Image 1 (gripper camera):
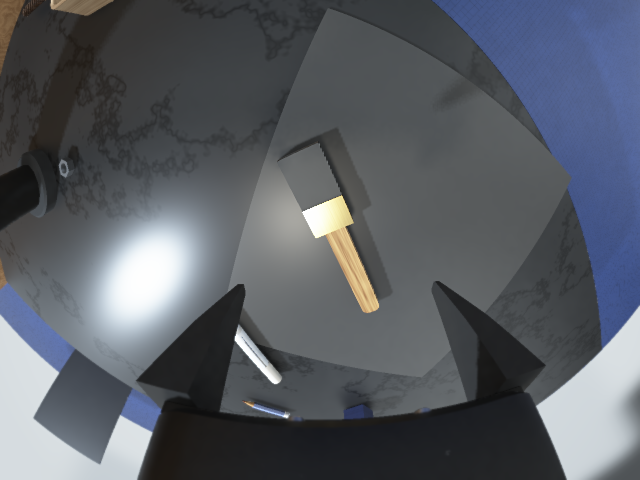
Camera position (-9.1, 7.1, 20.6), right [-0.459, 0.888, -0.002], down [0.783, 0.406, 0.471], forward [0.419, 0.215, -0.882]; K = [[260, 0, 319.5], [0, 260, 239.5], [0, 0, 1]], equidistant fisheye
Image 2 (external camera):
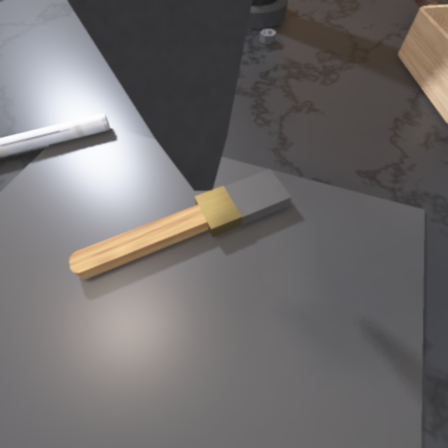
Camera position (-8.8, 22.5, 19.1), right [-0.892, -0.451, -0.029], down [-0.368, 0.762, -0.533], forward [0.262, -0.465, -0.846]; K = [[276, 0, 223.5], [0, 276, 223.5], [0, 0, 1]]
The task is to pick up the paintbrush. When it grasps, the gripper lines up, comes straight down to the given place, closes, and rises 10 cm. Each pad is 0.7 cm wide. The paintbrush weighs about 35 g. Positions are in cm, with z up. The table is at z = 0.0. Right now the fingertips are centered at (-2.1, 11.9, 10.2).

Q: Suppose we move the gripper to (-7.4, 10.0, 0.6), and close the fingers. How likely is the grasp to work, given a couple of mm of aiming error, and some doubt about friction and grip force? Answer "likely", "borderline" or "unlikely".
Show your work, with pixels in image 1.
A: Open fingertips: (277, 150) and (406, 151)
Their height above the table: 0.6 cm
Way in: clear.
The fingers overlap it by 0.6 cm from their tips.
They meet a corner or a slope.
That's too steep for friction to hold.
Answer: unlikely

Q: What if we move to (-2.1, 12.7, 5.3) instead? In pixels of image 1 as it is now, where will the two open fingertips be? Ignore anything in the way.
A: (272, 247) and (416, 246)

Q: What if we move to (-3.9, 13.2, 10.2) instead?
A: (279, 274) and (467, 269)

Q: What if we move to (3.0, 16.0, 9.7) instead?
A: (281, 355) and (423, 349)

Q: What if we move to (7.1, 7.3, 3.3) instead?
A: (189, 289) and (294, 293)
